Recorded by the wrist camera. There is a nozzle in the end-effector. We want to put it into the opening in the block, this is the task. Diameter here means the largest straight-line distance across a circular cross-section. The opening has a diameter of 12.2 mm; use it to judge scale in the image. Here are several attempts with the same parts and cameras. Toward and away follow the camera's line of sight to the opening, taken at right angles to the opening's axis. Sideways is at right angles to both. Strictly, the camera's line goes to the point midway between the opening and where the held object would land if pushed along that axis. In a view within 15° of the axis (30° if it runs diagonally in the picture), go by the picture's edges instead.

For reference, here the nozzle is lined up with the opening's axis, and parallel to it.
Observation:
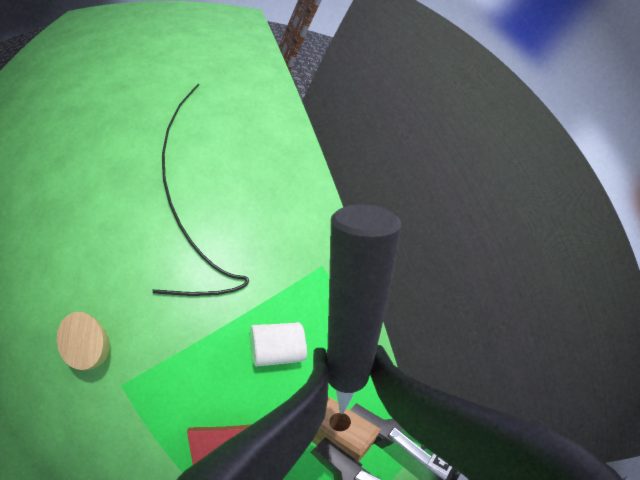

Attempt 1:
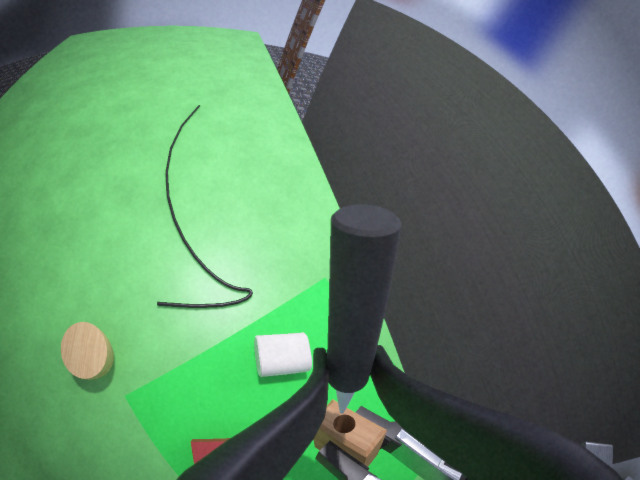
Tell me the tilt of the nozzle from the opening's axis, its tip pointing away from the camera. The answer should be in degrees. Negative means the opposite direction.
4.4
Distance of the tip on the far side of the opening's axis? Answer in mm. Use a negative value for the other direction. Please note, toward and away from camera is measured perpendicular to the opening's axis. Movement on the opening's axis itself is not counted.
2
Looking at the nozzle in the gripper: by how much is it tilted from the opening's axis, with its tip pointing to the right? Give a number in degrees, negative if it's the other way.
-3.0
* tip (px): (341, 411)
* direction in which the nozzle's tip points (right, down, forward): [0.00, 0.87, 0.49]
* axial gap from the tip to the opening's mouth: 11 mm

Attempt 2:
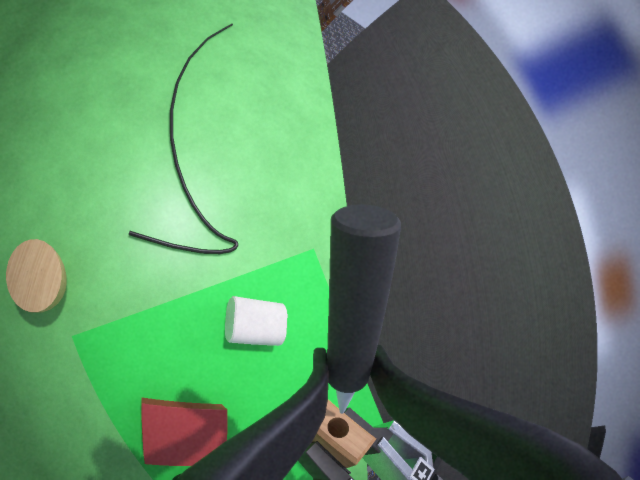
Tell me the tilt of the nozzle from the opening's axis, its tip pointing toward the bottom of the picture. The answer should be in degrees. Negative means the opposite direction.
4.4
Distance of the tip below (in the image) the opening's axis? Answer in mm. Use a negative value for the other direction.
-7
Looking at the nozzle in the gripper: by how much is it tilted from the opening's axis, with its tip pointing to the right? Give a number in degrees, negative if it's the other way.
17.5
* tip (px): (341, 411)
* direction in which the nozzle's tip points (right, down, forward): [0.00, 0.87, 0.49]
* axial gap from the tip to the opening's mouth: 7 mm

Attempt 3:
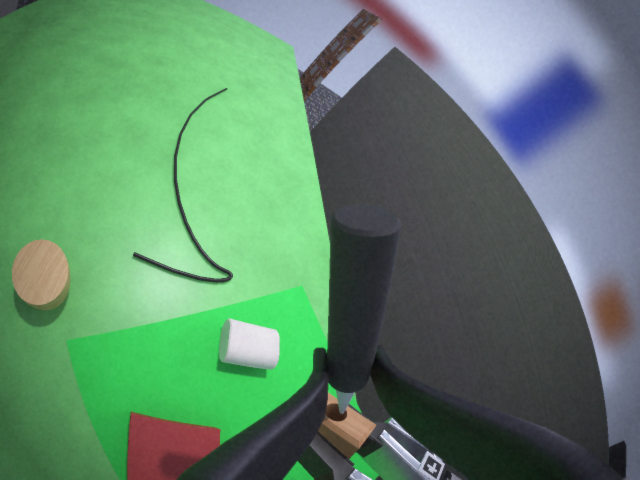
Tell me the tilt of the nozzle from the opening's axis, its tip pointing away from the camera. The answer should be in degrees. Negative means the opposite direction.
18.9
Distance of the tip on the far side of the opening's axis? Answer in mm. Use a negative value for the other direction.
2
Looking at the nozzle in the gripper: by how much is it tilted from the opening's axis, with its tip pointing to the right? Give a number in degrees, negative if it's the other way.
8.8
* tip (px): (341, 411)
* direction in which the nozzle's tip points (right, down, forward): [0.00, 0.87, 0.49]
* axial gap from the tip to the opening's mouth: 1 mm

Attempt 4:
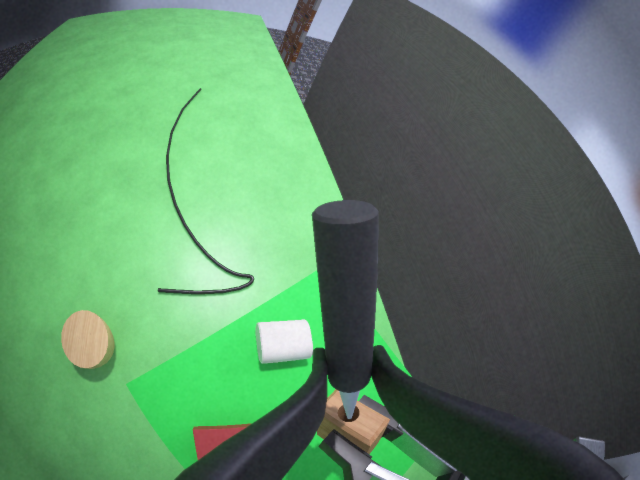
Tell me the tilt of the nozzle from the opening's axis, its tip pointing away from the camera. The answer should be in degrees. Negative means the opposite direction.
-2.7
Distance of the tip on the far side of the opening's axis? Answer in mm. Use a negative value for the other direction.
-7
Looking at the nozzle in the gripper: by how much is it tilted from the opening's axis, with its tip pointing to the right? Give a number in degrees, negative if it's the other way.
4.0
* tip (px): (349, 417)
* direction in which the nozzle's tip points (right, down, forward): [0.08, 0.91, 0.41]
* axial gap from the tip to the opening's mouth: 10 mm

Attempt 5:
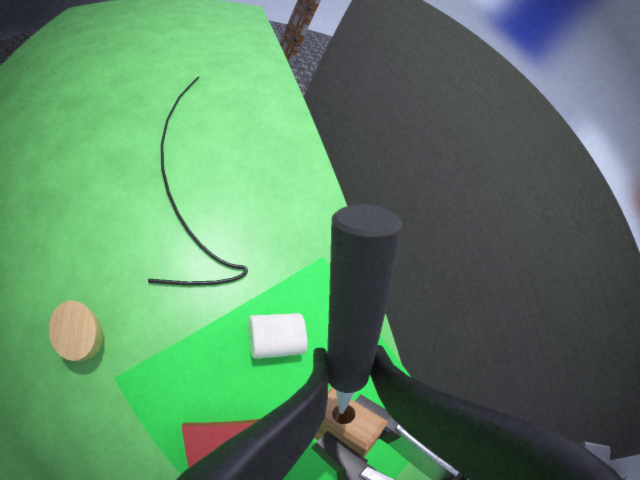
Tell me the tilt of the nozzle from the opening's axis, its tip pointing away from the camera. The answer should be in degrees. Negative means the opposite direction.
0.0
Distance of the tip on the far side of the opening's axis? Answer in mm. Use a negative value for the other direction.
1
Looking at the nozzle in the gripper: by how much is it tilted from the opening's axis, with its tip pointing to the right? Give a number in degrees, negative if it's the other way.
-0.2
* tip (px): (341, 411)
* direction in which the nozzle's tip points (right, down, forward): [0.00, 0.87, 0.49]
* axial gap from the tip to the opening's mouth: 1 mm

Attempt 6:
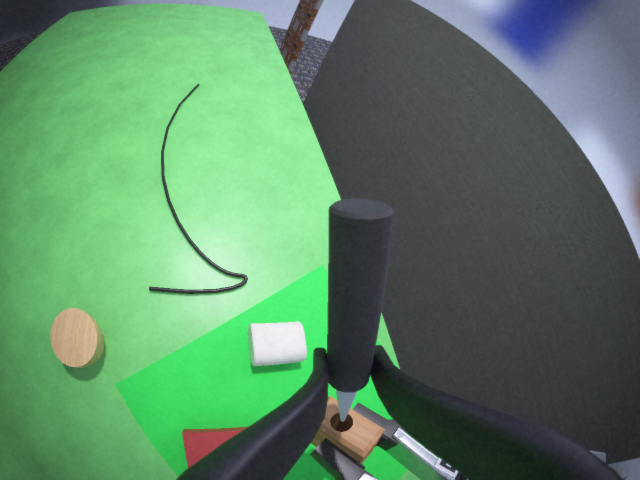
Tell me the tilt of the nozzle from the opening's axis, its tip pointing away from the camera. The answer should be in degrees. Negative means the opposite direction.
-5.0
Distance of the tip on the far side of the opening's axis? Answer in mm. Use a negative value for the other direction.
-2
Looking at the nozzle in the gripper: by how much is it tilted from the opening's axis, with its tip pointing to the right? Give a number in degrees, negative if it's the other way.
1.2
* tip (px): (342, 419)
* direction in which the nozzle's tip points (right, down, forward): [0.00, 0.92, 0.39]
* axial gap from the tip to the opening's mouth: 7 mm

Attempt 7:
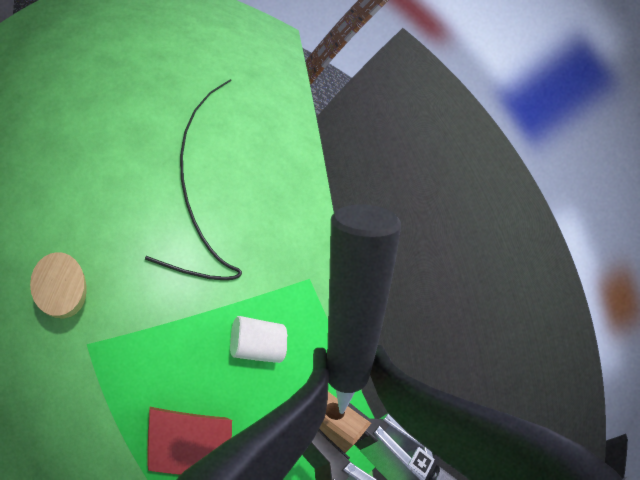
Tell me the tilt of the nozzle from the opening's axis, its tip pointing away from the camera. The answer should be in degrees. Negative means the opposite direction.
14.1
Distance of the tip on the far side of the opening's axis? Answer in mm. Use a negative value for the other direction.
-8
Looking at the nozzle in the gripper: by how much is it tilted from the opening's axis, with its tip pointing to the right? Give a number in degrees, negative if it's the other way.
9.6
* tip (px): (341, 411)
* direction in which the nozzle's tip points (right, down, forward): [0.00, 0.87, 0.49]
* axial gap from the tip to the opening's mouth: 13 mm
